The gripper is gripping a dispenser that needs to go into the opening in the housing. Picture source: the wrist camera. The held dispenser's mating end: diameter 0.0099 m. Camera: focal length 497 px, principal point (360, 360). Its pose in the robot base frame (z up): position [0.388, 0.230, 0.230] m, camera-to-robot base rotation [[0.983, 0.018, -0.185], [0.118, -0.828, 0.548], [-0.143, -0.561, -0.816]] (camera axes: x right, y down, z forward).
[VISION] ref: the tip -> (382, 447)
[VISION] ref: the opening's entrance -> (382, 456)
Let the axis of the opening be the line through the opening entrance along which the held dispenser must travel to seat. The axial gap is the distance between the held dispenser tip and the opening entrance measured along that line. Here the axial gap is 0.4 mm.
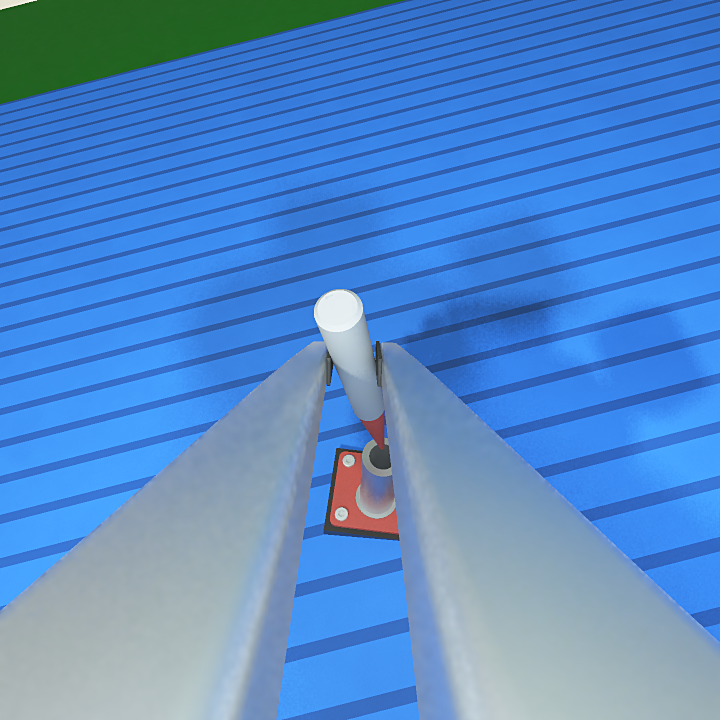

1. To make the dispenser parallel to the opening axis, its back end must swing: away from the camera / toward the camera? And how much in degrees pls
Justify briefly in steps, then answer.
Tip at (382, 447)
50 mm back along its center line: (369, 408)
If it were straight, that would be at (390, 387)
The difference has a component of 22.1 px toward the camera
At about 2.63 px/mm, that's 22.1 / 2.63 = 8.4 mm
Its back end leans asin(8.4 / 50) = 10° that way, so its tip points away from the camera
Answer: Away, 10°
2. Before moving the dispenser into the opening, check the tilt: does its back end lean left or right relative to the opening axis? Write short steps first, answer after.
Tip at (382, 447)
50 mm back along its center line: (369, 408)
If it were straight, that would be at (390, 387)
The difference has a component of 17.5 px left
At about 3.01 px/mm, that's 17.5 / 3.01 = 5.8 mm
Its back end leans asin(5.8 / 50) = 7° that way, so its tip points right
Answer: Left
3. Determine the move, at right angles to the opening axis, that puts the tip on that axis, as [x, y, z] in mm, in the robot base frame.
[0.6, -3.9, -0.1]
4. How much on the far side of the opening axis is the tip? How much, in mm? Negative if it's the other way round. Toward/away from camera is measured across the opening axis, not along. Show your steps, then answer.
Tip at (382, 447), opening at (382, 456)
Gap along the axis ≈ 0.4 mm
Pushed straight in, it lands at (382, 447)
Its miss has a component of 8.7 px away from the camera
Scale that way ≈ 2.23 px/mm
Offset = 8.7 / 2.23 = 3.9 mm
Answer: 3.9
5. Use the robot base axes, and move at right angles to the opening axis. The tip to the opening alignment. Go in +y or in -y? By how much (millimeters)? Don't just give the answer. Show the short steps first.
Move right ≈ 0.8 mm, along [0.99, -0.04, -0.16]
Move away from the camera ≈ -3.9 mm, along [0.04, 1.00, -0.01]
y: 0.8 × -0.04 + -3.9 × 1.0 = -3.9 mm
Answer: -y, 3.9 mm
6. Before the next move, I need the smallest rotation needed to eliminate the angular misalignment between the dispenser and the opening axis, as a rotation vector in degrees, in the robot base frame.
[-9, 7, 2]
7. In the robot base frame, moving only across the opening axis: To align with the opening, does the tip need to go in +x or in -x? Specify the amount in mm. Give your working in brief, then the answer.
Move right ≈ 0.8 mm, along [0.99, -0.04, -0.16]
Move away from the camera ≈ -3.9 mm, along [0.04, 1.00, -0.01]
x: 0.8 × 0.99 + -3.9 × 0.04 = 0.6 mm
Answer: +x, 0.6 mm
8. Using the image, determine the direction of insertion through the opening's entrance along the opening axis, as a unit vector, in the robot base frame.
[-0.16, 0.00, -0.99]
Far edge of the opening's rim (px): (384, 444)
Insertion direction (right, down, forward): [-0.02, 0.55, 0.83]
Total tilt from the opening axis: 12°
